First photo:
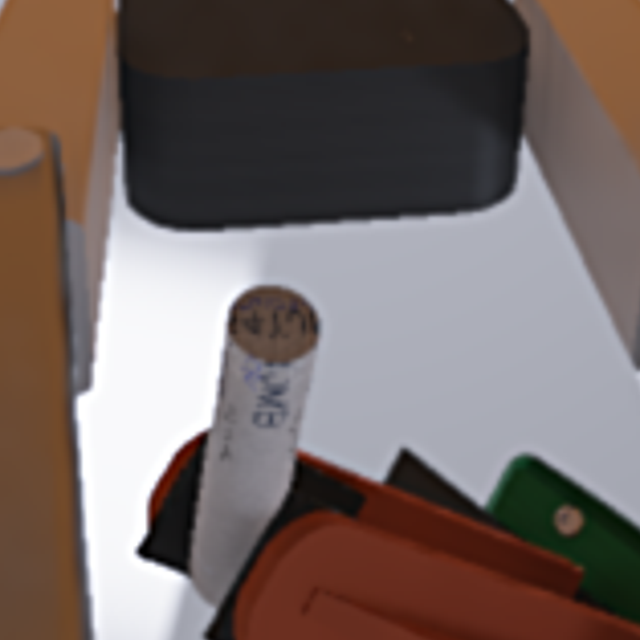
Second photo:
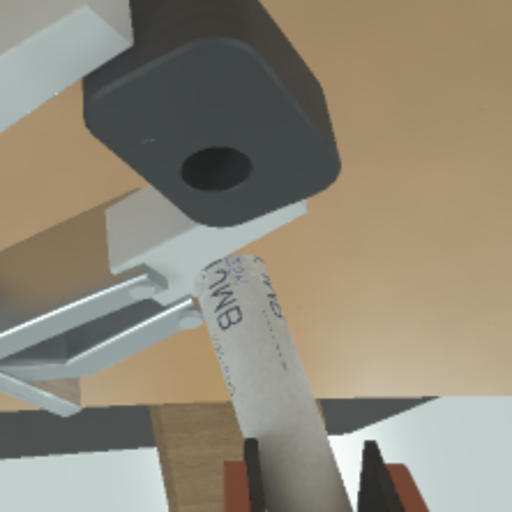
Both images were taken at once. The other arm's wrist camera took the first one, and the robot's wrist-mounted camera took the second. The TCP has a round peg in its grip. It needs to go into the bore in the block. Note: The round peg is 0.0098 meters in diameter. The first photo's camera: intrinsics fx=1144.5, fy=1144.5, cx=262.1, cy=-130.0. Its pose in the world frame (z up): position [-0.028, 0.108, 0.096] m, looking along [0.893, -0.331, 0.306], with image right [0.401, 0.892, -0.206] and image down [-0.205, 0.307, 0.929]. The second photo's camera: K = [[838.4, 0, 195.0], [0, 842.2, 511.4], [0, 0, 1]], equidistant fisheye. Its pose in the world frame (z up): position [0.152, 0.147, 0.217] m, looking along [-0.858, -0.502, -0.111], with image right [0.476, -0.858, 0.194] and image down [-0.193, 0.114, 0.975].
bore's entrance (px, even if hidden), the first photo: (273, 169)
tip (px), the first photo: (273, 322)
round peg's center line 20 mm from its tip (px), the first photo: (251, 447)
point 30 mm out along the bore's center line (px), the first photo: (273, 411)
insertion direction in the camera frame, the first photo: [0.00, -0.94, -0.34]
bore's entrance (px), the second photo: (216, 171)
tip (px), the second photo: (229, 275)
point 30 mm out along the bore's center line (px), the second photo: (239, 353)
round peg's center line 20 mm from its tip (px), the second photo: (275, 407)
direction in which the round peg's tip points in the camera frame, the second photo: [-0.27, -0.92, 0.28]
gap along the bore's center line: 18.3 mm
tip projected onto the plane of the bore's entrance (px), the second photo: (215, 171)
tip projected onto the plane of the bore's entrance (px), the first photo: (273, 170)
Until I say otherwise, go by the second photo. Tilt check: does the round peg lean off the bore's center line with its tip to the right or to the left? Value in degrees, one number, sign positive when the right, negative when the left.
-11
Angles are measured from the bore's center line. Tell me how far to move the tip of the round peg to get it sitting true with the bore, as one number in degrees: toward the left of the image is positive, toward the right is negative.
-11°
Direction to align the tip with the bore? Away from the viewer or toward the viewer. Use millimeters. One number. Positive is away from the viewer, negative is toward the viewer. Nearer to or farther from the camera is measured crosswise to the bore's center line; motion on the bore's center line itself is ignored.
0.0
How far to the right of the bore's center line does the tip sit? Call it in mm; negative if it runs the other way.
-0.1
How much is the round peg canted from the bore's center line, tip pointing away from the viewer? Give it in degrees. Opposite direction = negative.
-1
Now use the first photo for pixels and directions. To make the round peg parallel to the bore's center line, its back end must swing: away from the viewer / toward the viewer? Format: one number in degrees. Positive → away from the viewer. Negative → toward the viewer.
-8
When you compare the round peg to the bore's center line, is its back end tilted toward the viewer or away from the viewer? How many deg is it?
8° away
